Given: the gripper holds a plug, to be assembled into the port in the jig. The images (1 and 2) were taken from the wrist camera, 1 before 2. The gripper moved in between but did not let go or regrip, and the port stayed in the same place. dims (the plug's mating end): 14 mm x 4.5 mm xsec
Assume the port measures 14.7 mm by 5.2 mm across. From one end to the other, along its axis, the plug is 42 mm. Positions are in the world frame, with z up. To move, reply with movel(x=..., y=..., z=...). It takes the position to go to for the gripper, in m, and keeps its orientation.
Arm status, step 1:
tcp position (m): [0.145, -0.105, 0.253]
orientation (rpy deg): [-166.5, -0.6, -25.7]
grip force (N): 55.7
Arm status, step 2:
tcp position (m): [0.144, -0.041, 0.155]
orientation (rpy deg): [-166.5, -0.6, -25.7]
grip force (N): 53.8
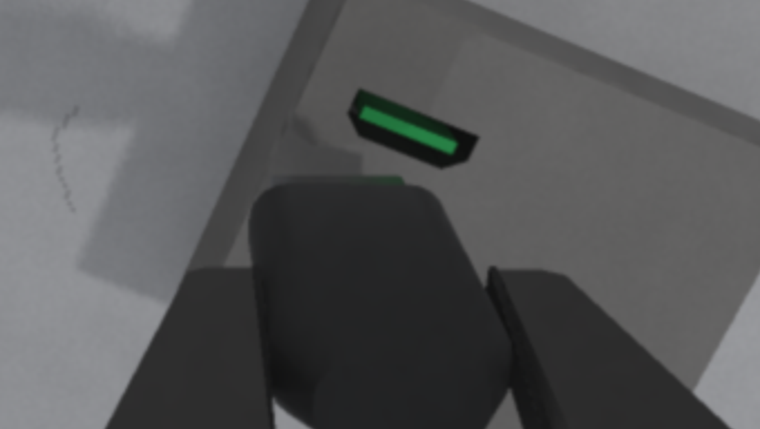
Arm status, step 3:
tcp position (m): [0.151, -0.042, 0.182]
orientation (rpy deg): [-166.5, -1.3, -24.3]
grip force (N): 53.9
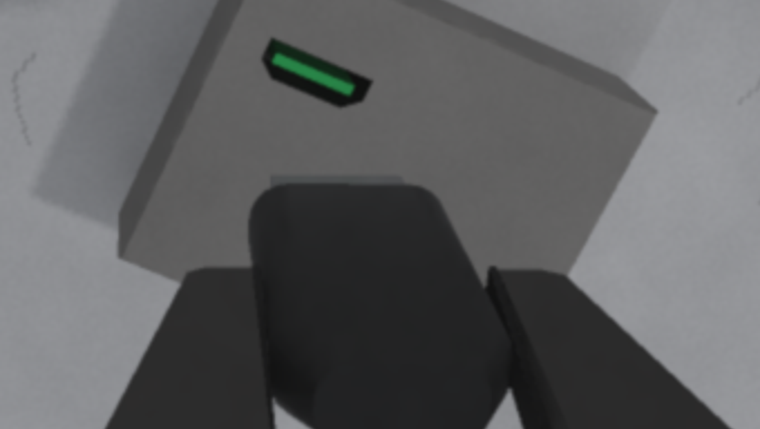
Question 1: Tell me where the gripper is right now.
[0.151, -0.042, 0.182]

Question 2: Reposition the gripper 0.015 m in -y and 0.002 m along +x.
movel(x=0.153, y=-0.057, z=0.182)
